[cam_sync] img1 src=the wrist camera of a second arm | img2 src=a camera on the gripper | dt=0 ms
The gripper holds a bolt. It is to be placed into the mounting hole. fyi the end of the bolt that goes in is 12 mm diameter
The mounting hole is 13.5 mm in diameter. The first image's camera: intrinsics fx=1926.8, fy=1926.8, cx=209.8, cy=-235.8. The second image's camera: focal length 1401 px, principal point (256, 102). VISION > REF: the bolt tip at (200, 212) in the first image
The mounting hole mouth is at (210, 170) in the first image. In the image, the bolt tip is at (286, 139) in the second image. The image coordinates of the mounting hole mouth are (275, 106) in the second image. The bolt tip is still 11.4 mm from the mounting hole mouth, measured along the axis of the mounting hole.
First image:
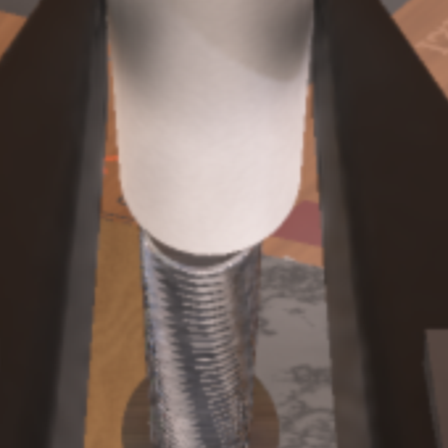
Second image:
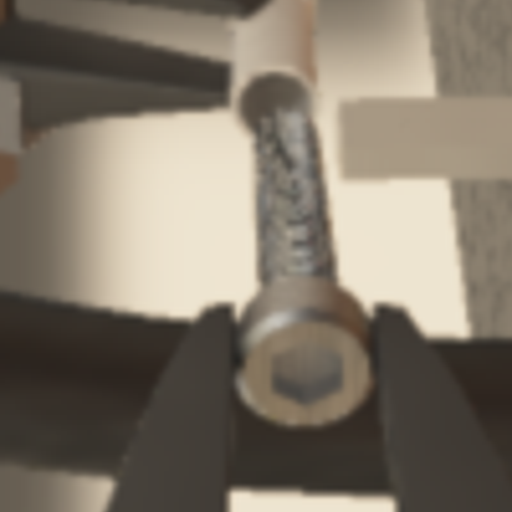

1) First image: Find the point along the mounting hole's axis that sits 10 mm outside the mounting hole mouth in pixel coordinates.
(210, 222)

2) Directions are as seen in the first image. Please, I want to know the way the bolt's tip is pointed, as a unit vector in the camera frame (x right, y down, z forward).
[0.00, -0.62, -0.78]

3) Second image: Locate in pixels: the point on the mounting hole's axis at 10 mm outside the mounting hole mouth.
(276, 130)

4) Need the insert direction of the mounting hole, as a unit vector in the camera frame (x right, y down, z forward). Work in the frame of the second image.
[0.00, -0.43, 0.91]

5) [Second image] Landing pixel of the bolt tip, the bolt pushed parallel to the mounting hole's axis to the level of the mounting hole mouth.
(284, 110)

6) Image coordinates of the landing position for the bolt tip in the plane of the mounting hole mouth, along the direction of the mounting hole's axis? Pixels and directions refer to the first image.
(200, 153)

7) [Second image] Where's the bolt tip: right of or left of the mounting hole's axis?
Right

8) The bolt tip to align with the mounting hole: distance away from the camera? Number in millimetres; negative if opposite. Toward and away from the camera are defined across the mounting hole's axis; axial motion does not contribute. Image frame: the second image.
-1.0

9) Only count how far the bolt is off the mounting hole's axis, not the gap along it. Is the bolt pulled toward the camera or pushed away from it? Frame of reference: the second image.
pushed

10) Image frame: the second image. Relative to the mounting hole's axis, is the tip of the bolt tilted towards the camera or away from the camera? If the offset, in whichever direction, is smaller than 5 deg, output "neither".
neither

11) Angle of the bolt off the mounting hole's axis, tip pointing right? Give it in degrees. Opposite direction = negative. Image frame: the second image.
-1
